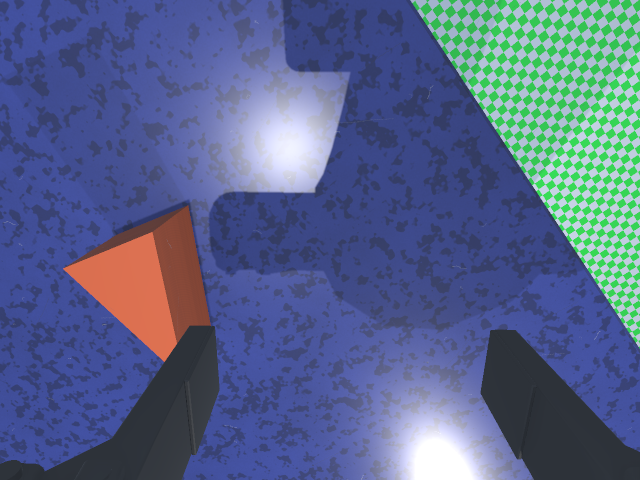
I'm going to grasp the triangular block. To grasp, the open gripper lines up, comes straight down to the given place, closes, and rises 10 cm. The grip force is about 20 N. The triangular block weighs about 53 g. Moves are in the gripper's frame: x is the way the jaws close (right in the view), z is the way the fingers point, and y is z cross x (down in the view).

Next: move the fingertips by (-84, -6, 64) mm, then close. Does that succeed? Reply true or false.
true

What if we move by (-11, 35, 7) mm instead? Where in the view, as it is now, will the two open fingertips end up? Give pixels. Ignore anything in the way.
(197, 433) and (432, 436)

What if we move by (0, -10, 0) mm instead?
(215, 330) and (489, 333)

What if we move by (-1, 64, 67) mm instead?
(256, 390) and (415, 392)

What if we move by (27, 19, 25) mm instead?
(309, 363) and (525, 366)

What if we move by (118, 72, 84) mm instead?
(477, 385) and (623, 387)

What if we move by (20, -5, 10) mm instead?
(287, 328) and (539, 331)
